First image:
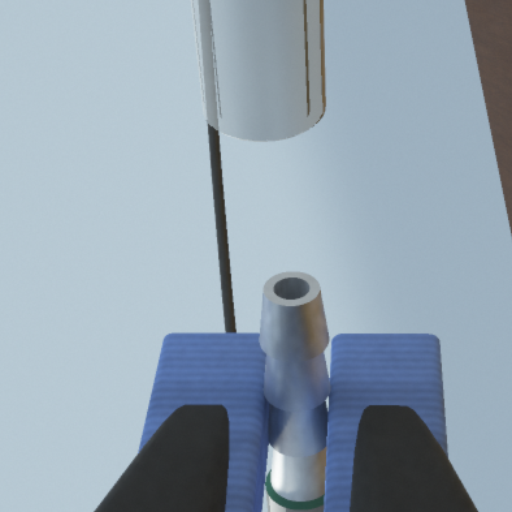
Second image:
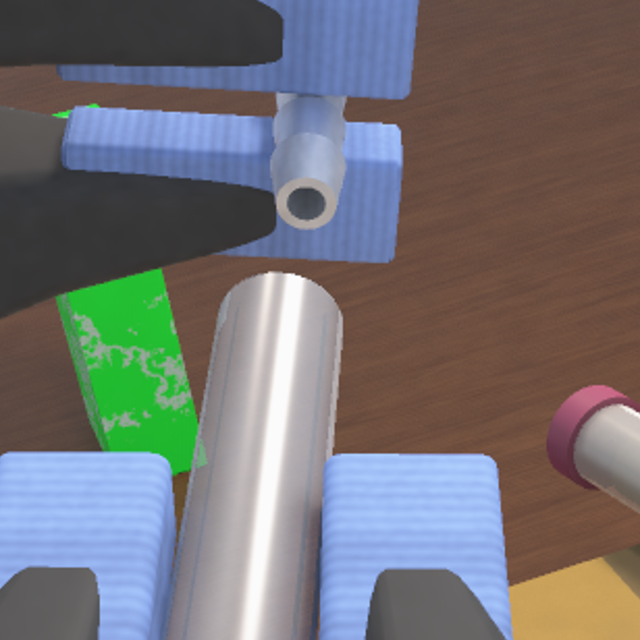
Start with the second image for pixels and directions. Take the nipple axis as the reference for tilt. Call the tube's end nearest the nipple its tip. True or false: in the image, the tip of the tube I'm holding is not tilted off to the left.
True
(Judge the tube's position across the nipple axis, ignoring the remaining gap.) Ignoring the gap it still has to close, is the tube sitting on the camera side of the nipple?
Yes
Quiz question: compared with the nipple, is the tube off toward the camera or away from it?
Toward it
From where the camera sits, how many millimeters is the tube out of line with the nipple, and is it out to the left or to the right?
1.5 mm, to the left
